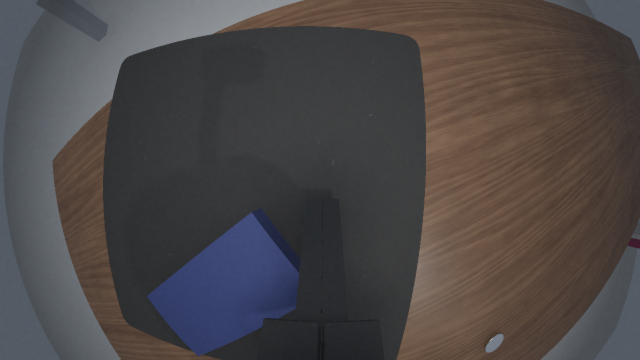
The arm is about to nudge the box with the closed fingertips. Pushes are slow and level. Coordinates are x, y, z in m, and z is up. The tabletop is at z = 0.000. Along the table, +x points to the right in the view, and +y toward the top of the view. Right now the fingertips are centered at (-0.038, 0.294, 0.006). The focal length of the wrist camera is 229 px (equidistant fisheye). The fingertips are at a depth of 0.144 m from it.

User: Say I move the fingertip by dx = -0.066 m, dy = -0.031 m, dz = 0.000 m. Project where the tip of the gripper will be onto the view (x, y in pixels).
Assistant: (227, 251)

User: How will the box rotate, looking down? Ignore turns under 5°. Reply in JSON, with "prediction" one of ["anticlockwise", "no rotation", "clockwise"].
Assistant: {"prediction": "anticlockwise"}
